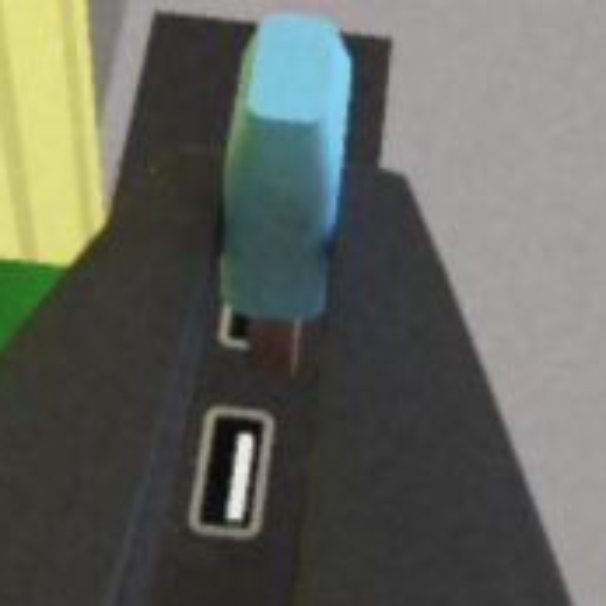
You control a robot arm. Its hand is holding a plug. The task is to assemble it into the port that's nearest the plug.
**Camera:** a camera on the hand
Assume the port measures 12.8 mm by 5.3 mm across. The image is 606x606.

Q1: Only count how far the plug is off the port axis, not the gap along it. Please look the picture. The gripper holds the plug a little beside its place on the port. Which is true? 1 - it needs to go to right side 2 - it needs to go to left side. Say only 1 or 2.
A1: 2
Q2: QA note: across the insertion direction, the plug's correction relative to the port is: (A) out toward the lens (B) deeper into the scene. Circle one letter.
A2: A
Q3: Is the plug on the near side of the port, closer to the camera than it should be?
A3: No
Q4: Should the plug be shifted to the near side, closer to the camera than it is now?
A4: Yes
